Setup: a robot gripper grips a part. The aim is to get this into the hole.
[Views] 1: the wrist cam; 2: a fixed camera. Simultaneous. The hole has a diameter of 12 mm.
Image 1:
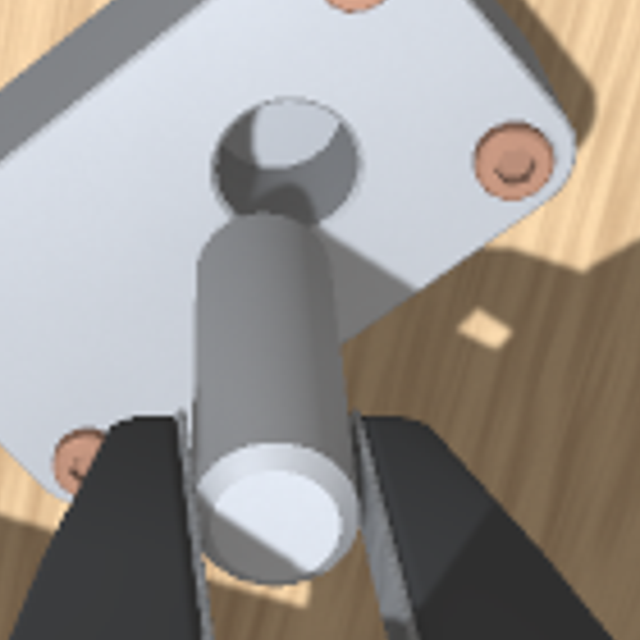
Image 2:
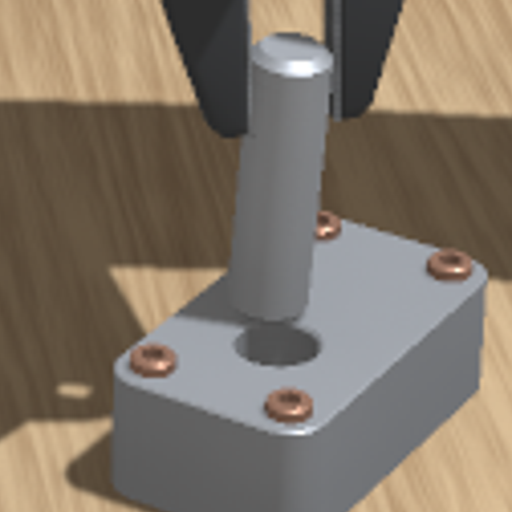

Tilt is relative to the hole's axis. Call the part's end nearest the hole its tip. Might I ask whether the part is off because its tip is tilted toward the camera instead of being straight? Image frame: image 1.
No

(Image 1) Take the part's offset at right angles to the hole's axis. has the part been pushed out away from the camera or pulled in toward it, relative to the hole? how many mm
pushed out away from the camera, 8.7 mm

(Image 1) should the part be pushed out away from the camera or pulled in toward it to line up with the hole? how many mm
pulled in toward the camera, 8.7 mm

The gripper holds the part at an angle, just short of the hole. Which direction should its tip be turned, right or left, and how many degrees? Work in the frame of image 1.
Left, 2 degrees

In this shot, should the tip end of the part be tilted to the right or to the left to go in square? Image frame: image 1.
It should be tilted to the left.

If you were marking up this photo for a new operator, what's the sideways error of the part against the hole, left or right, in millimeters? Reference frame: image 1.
Left, 3.3 mm

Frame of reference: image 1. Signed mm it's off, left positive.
3.3 mm
